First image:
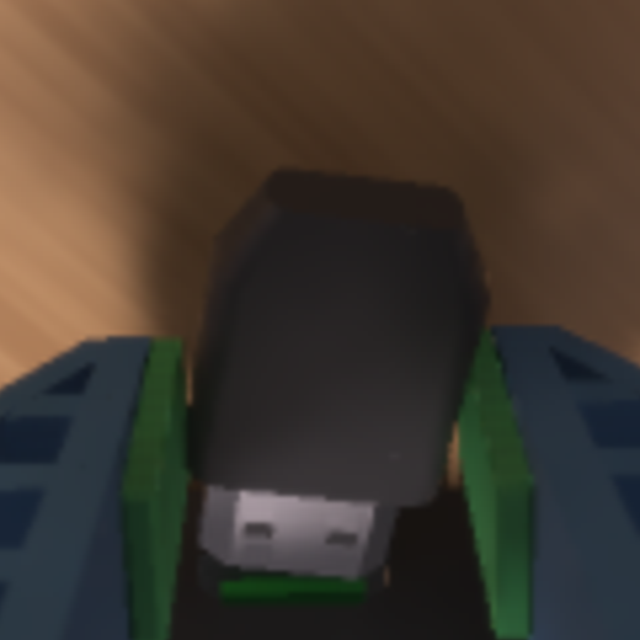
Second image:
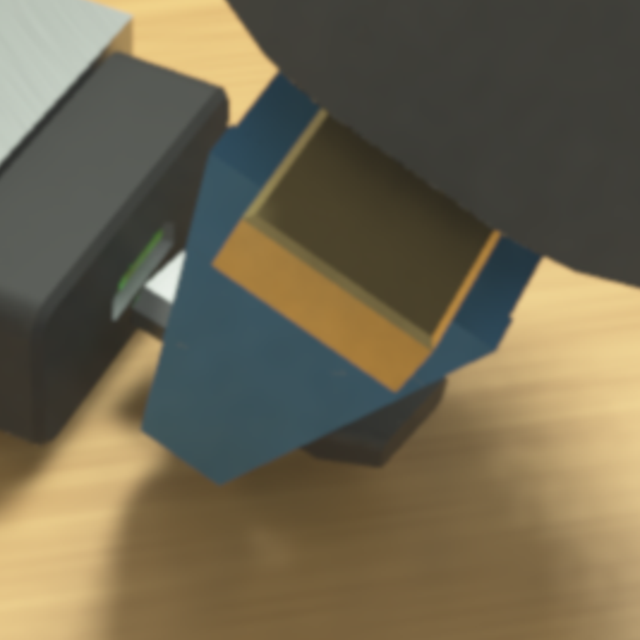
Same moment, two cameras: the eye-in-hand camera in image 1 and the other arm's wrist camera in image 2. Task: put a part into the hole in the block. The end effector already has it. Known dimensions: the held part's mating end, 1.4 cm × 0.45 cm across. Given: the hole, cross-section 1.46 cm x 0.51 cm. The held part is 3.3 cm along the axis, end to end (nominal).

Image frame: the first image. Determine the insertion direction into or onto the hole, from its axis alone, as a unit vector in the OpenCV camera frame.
[0.06, 0.78, 0.62]

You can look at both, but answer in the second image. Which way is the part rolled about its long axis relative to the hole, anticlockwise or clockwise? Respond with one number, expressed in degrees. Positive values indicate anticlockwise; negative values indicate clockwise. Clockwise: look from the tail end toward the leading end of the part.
+1

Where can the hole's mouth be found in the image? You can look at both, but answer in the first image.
x=292, y=579

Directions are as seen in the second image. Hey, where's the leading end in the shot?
x=169, y=274

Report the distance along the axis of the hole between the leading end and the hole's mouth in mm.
3 mm

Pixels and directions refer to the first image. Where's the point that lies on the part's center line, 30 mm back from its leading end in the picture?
x=358, y=233

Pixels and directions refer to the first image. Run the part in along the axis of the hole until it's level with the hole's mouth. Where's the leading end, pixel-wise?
x=292, y=579

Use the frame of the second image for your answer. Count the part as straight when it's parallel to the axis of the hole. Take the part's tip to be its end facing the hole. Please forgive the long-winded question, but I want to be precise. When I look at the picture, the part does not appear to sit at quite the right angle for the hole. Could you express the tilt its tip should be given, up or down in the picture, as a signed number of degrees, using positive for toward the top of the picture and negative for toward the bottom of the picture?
-10°

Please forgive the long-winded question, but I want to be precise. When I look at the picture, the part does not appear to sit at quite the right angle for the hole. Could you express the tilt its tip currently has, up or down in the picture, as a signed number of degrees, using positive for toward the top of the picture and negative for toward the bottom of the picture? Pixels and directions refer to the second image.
+10°

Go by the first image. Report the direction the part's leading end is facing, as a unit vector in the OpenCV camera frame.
[-0.12, 0.81, 0.58]

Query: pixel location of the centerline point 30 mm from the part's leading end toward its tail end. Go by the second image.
x=391, y=409

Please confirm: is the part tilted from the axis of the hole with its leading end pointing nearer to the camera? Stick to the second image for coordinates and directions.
No

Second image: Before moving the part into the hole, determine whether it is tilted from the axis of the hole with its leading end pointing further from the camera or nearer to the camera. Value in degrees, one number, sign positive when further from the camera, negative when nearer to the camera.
+5

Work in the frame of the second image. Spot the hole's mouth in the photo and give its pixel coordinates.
x=144, y=265

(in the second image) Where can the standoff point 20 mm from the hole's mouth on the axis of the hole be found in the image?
x=306, y=326

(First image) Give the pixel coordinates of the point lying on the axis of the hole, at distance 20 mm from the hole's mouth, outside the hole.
x=282, y=390

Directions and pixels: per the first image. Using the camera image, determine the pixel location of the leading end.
x=291, y=552

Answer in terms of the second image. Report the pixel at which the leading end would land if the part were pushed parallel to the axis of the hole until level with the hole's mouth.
x=144, y=265
